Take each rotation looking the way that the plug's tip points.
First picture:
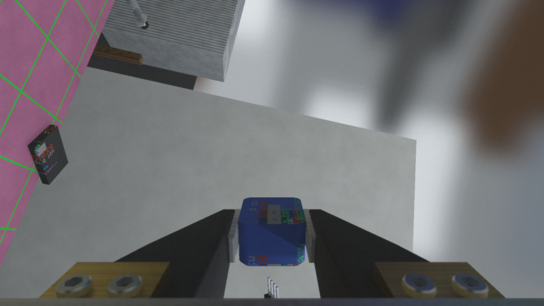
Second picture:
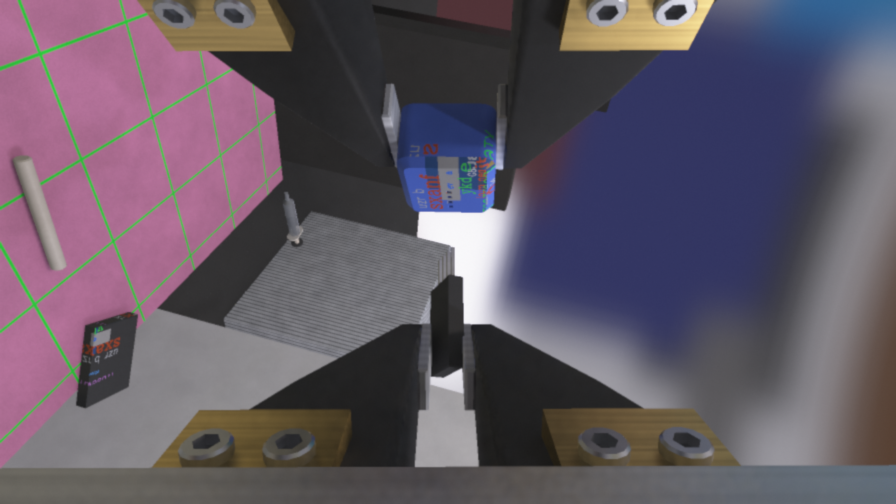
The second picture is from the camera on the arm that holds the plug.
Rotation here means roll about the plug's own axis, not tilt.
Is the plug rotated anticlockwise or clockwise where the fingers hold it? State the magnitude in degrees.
22.3 degrees clockwise
